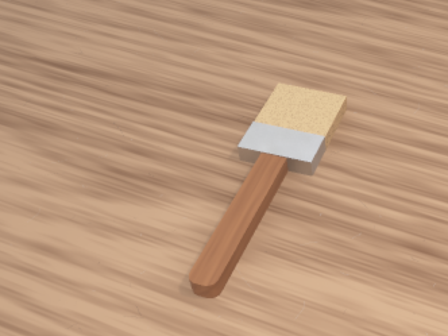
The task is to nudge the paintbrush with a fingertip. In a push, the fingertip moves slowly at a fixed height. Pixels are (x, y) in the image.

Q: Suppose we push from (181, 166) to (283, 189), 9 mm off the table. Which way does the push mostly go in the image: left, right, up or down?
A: right

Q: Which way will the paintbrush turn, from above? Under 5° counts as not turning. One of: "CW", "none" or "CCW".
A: CCW
